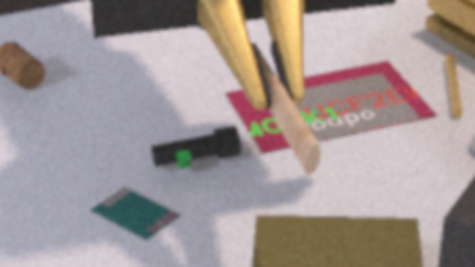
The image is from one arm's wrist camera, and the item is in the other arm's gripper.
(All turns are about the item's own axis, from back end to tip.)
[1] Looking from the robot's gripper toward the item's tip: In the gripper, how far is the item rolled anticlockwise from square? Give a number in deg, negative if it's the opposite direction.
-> 12
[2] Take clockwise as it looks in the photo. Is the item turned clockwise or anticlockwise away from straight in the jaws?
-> Clockwise
